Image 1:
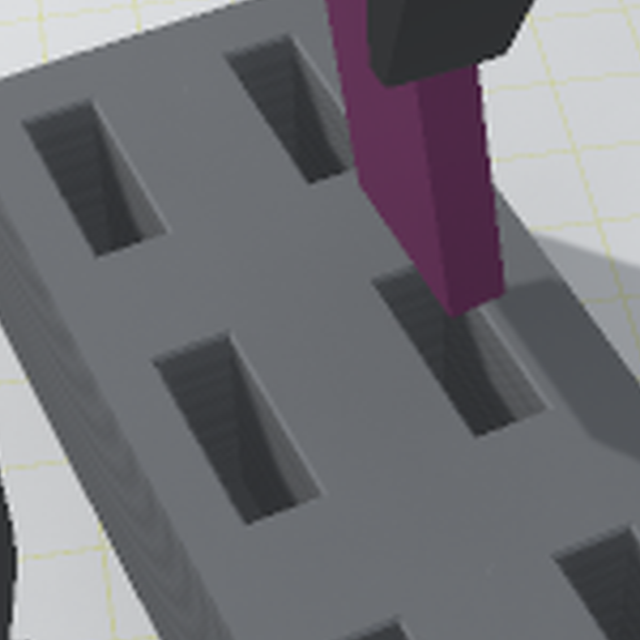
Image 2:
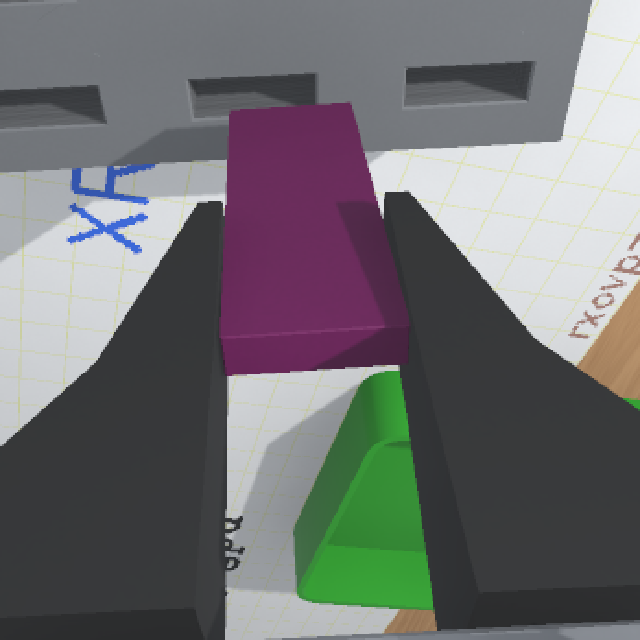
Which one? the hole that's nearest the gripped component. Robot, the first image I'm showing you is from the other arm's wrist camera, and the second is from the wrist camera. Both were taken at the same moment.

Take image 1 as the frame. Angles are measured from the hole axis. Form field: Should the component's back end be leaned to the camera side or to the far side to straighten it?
The back end should be leaned 2° to the far side.

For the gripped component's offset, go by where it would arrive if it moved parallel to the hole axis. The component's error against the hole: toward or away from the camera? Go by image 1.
Away

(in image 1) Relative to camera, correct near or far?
Near

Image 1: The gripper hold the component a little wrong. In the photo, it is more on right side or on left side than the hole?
Left side

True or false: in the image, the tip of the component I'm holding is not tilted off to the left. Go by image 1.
True
